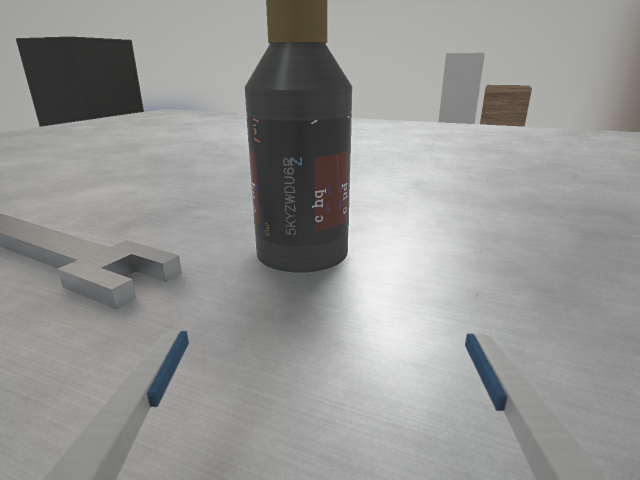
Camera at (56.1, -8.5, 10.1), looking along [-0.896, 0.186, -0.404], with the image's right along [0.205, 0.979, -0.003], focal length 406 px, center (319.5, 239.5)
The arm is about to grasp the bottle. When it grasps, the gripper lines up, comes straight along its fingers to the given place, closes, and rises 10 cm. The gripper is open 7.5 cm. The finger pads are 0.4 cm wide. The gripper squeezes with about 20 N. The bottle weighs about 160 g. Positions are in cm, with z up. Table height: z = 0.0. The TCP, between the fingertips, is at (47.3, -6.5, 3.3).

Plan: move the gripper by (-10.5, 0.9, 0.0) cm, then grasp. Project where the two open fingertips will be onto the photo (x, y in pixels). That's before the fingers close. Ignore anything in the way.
(225, 209) and (372, 209)

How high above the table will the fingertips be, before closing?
3.2 cm

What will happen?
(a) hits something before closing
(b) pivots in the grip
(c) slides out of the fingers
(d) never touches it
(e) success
c
